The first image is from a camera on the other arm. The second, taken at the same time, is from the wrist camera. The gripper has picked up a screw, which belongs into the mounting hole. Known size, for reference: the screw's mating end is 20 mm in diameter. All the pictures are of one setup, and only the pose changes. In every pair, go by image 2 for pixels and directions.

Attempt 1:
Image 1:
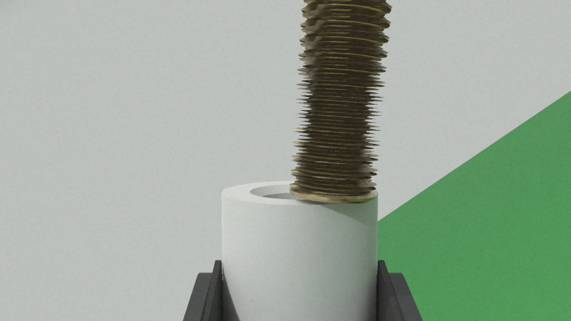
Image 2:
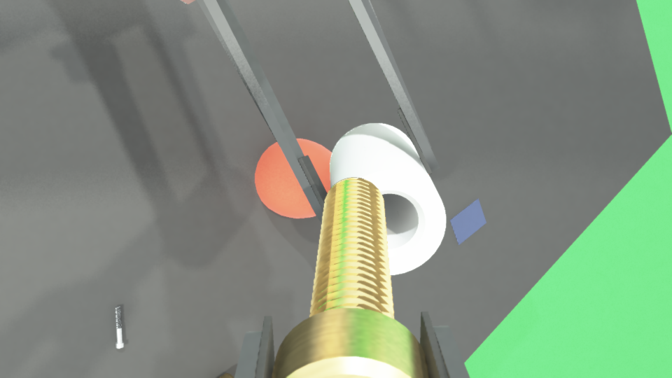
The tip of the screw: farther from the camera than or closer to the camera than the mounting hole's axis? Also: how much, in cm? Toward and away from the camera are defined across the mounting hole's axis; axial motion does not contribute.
closer, 1.01 cm

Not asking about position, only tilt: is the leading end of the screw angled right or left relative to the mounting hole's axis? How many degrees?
right, 3.7°

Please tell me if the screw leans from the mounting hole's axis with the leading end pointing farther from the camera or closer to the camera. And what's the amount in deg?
closer, 1.3°
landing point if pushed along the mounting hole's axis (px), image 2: (354, 202)

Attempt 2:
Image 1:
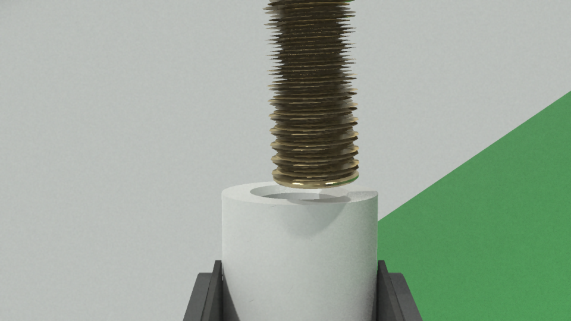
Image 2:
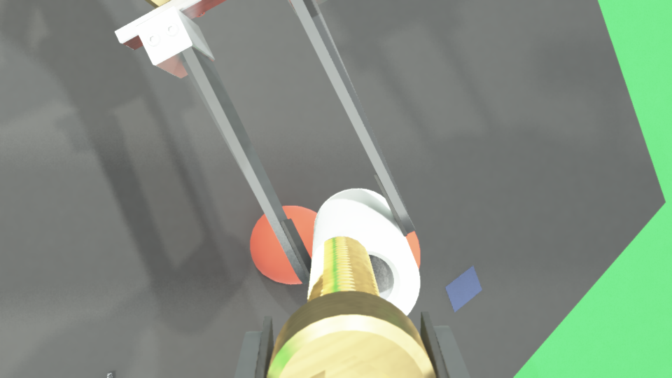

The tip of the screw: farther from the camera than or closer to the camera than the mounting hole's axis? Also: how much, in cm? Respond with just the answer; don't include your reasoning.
closer, 1.03 cm

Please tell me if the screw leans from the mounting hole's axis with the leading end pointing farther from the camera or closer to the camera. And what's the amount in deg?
farther, 6.8°
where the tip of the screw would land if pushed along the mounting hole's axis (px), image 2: (340, 258)

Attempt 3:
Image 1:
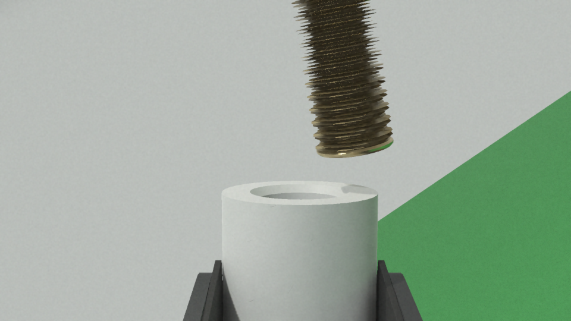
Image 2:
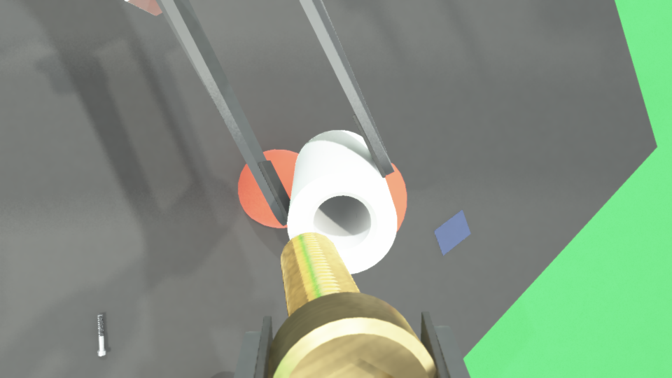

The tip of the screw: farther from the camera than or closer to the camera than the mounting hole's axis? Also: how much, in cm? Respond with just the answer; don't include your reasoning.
farther, 0.80 cm

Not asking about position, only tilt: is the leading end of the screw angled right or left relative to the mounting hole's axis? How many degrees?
left, 6.0°

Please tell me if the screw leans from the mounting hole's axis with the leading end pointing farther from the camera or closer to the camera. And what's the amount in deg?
farther, 10.6°
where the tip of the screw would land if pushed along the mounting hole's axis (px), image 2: (309, 246)
